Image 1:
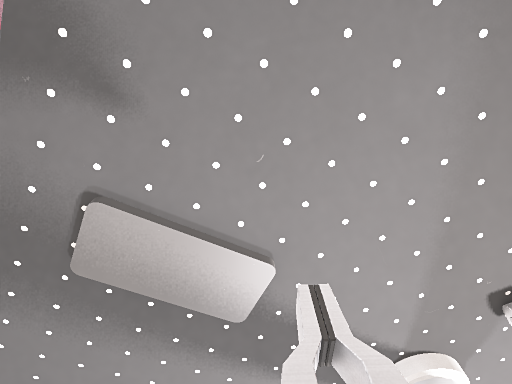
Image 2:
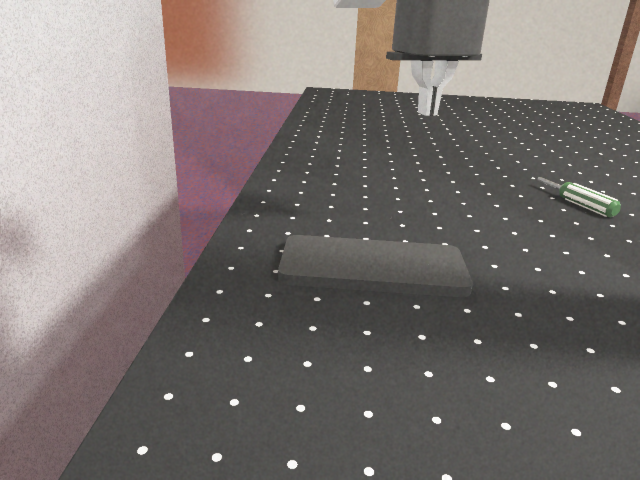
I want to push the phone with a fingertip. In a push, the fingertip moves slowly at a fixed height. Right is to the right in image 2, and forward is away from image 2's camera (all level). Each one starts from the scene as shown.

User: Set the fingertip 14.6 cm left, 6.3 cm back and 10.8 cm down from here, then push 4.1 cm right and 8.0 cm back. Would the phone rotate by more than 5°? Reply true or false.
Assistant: true

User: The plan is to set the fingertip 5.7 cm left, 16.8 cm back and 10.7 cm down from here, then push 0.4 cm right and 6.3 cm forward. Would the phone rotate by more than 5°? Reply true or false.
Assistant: false

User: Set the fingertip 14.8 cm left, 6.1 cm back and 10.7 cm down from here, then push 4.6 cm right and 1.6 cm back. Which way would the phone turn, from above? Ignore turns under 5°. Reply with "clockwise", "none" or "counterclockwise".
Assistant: none

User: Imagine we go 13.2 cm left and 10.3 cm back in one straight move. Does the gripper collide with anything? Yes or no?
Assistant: No

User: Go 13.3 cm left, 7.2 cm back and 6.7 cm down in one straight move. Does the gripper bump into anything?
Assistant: No
